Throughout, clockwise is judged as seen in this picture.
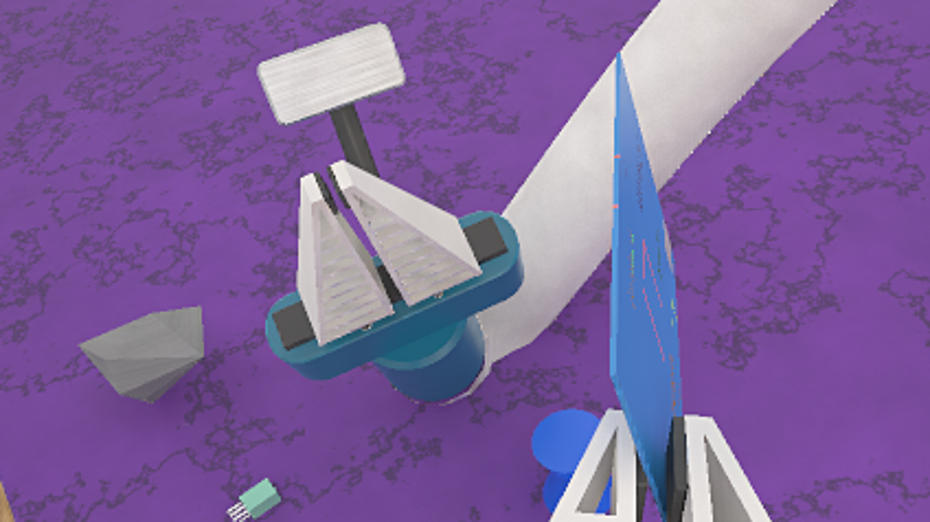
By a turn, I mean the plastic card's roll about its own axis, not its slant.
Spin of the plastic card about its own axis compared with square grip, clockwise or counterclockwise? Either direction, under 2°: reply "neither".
counterclockwise

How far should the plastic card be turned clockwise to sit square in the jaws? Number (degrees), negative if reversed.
18
